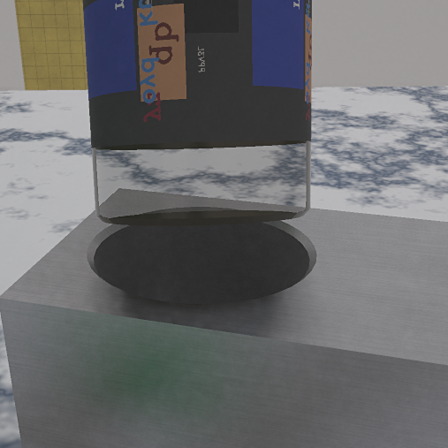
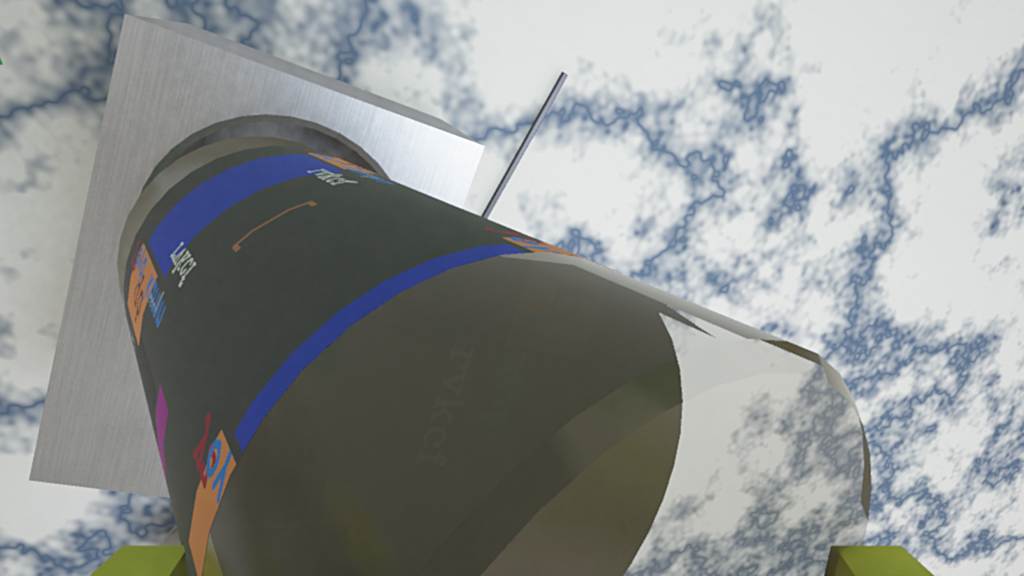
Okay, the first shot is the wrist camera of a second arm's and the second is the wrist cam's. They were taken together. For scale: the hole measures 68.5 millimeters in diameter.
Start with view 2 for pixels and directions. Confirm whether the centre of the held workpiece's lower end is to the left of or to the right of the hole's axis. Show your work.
Leading end at (263, 262), hole at (280, 248)
Gap along the axis ≈ 12.1 mm
Pushed straight in, it lands at (267, 249)
Its miss has a component of 12.4 px left
Scale that way ≈ 3.86 px/mm
Offset = 12.4 / 3.86 = 3.2 mm
=> left

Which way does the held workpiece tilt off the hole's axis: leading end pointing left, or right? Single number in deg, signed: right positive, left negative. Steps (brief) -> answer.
Leading end at (263, 262)
50 mm back along its center line: (326, 330)
If it were straight, that would be at (240, 345)
The difference has a component of 79.9 px right
At about 5.45 px/mm, that's 79.9 / 5.45 = 14.7 mm
Its back end leans asin(14.7 / 50) = 17° that way, so its leading end points left
=> -17

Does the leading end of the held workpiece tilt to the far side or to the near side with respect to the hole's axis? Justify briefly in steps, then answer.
Leading end at (263, 262)
50 mm back along its center line: (326, 330)
If it were straight, that would be at (240, 345)
The difference has a component of 25.4 px to the near side
At about 4.76 px/mm, that's 25.4 / 4.76 = 5.3 mm
Its back end leans asin(5.3 / 50) = 6° that way, so its leading end points to the far side
=> far side
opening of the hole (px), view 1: (201, 248)
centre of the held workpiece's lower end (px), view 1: (202, 217)
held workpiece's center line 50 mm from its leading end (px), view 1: (198, 43)
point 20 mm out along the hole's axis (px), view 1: (202, 188)
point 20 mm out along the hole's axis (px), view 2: (275, 272)
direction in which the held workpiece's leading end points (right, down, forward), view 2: [-0.55, -0.30, 0.78]
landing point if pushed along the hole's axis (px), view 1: (202, 253)
